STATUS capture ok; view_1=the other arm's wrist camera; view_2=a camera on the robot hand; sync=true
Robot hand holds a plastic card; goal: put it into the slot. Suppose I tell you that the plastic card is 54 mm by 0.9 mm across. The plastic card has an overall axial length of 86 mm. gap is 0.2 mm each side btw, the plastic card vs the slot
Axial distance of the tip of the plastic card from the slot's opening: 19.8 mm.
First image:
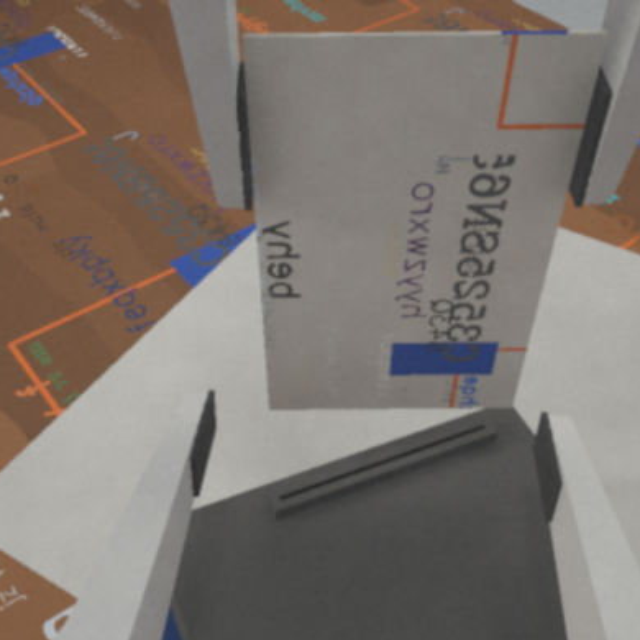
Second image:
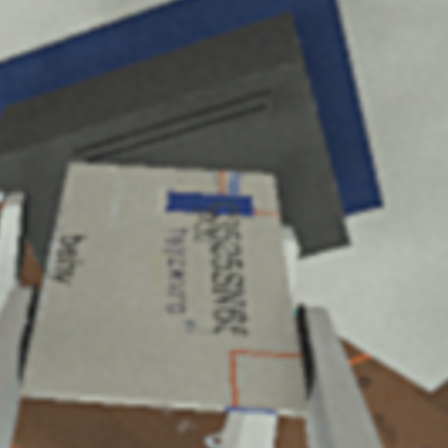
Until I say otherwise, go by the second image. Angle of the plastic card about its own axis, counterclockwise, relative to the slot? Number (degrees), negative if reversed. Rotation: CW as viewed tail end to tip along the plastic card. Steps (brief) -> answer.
Across its tip, its midline runs from (75, 164) to (267, 175)
Matched to the slot, that would run from (82, 196) to (265, 142)
So it's rolled about 23° clockwise
Final answer: -23
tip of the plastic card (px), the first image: (390, 408)
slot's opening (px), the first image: (385, 461)
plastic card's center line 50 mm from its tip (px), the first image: (407, 227)
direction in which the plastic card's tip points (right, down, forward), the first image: [0.01, 0.66, 0.75]
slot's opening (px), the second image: (172, 134)
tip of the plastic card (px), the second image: (170, 170)
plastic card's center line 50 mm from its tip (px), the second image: (167, 285)
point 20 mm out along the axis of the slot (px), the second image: (170, 170)
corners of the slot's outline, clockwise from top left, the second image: (86, 158), (262, 104), (263, 109), (87, 162)
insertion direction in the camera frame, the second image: [0.08, -0.61, 0.78]
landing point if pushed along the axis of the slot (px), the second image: (172, 134)
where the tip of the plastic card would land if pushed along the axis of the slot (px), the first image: (385, 461)
